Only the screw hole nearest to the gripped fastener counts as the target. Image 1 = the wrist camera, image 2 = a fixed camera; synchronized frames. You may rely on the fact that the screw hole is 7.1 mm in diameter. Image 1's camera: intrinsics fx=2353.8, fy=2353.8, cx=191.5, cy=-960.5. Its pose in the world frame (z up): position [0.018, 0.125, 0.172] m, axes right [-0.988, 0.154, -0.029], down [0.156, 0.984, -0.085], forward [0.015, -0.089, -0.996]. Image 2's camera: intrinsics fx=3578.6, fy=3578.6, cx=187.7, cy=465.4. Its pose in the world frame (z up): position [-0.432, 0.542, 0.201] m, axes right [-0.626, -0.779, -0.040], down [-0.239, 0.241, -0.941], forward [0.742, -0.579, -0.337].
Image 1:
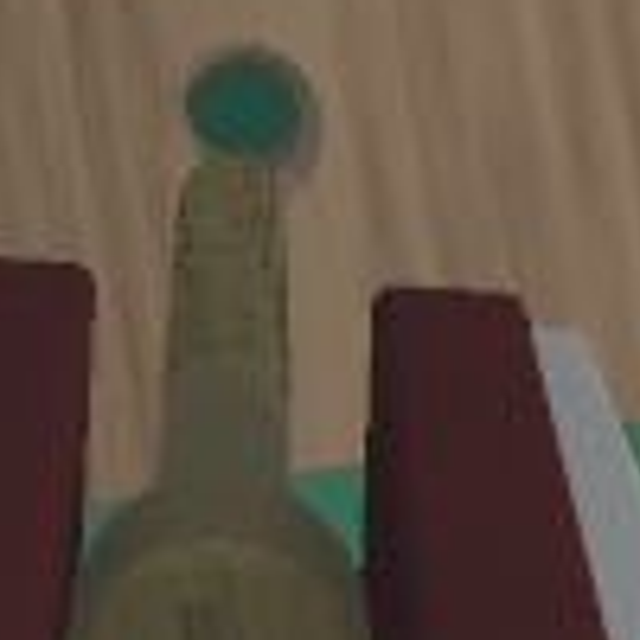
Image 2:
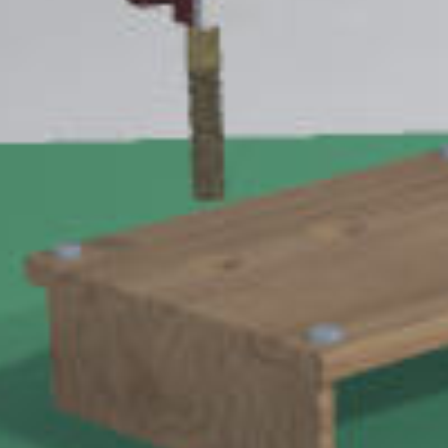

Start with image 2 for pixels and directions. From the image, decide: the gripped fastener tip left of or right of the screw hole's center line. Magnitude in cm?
0.0 cm
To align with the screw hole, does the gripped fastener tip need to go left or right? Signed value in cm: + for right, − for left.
0.0
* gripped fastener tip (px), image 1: (231, 206)
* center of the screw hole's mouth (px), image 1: (241, 127)
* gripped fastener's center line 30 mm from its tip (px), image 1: (222, 500)
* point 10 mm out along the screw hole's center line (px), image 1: (239, 195)
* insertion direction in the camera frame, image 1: [0.03, 0.09, 1.00]
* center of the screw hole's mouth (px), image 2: (213, 262)
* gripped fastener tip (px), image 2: (209, 198)
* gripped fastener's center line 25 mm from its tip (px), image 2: (203, 54)
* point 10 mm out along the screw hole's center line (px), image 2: (210, 206)
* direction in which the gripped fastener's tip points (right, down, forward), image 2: [0.04, 0.94, 0.34]
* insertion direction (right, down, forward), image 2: [0.04, 0.94, 0.34]
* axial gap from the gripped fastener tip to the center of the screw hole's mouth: 1.1 cm
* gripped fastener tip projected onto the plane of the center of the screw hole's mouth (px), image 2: (211, 261)
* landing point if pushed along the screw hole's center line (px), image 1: (233, 128)
